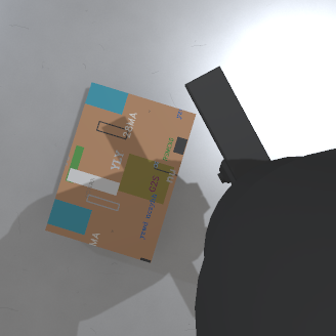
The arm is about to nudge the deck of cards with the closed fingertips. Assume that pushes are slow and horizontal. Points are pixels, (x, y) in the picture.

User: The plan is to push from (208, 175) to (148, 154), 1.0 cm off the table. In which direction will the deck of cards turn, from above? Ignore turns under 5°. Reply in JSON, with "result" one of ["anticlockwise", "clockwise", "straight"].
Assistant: {"result": "anticlockwise"}
